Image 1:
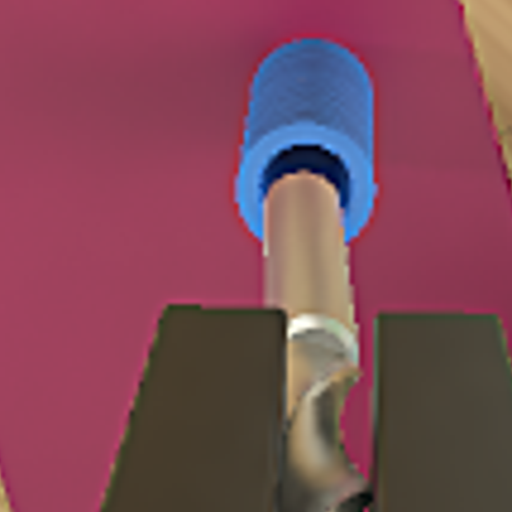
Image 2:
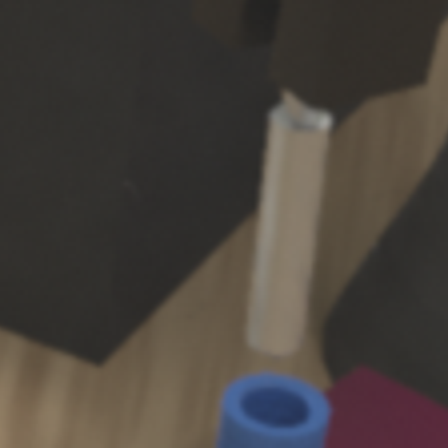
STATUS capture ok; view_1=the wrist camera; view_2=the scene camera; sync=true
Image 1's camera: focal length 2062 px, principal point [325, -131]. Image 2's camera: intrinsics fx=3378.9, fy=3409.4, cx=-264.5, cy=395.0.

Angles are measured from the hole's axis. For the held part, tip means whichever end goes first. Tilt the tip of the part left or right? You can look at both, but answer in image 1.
Right

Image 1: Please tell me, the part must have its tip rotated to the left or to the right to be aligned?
To the right.

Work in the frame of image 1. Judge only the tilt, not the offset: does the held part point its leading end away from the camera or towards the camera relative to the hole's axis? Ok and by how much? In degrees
0°

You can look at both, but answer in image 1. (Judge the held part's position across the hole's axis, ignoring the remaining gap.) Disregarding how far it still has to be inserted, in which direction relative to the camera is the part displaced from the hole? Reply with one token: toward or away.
toward

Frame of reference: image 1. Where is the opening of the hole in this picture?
[305, 190]

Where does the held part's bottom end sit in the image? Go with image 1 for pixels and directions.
[301, 206]

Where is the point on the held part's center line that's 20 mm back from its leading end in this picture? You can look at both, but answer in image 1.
[309, 313]

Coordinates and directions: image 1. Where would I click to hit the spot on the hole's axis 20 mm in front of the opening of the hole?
[298, 289]

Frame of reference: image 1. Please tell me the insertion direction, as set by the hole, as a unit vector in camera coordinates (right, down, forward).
[0.02, -0.21, 0.98]

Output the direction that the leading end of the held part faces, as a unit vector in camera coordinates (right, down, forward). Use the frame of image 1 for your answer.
[-0.04, -0.21, 0.98]

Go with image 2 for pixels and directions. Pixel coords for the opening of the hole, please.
[276, 404]

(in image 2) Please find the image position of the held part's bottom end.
[273, 344]

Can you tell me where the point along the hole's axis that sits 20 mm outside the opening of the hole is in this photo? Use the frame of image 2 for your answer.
[302, 248]

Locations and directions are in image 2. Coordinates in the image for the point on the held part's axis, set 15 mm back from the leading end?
[288, 220]

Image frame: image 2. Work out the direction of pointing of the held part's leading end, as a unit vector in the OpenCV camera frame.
[-0.02, 0.84, 0.54]

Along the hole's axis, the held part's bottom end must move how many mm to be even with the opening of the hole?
8.5 mm

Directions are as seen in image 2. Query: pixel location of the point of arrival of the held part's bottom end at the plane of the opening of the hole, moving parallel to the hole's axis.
[263, 409]

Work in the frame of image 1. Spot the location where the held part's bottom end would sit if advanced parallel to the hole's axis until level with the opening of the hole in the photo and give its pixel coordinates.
[304, 168]
